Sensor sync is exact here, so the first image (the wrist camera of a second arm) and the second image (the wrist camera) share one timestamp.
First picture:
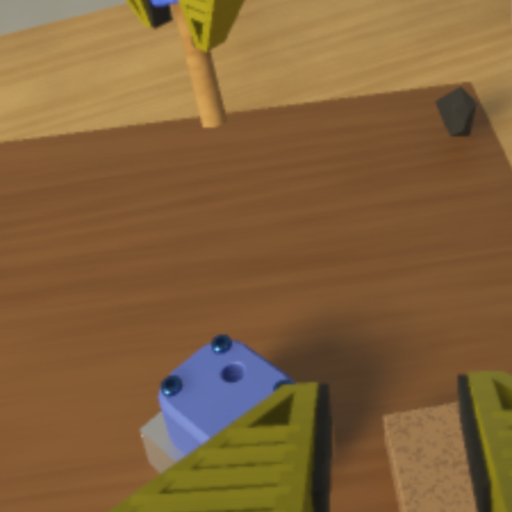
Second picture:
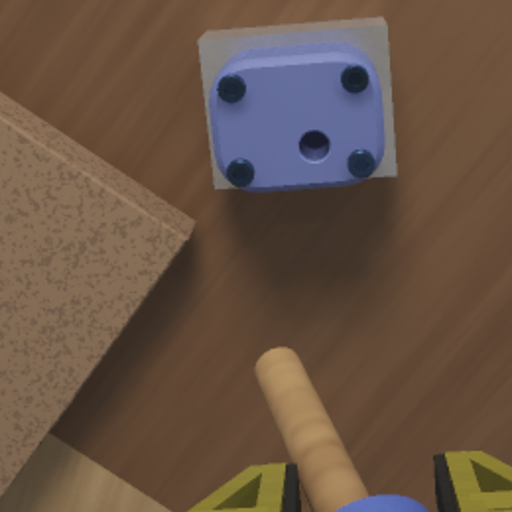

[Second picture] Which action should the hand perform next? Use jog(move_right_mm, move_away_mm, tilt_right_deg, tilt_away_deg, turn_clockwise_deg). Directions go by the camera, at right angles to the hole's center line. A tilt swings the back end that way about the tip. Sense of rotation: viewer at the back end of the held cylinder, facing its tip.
jog(3.4, -6.4, -19, -6, 0)
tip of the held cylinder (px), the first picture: (215, 123)
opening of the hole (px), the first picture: (233, 372)
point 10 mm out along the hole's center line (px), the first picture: (228, 347)
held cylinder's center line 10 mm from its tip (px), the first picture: (205, 82)
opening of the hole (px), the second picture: (314, 146)
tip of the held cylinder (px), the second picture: (277, 367)
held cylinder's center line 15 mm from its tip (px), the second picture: (314, 447)
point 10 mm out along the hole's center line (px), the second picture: (313, 159)
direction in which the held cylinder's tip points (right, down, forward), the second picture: [-0.31, -0.33, 0.89]
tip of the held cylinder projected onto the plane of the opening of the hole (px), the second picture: (296, 174)
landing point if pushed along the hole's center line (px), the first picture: (258, 366)
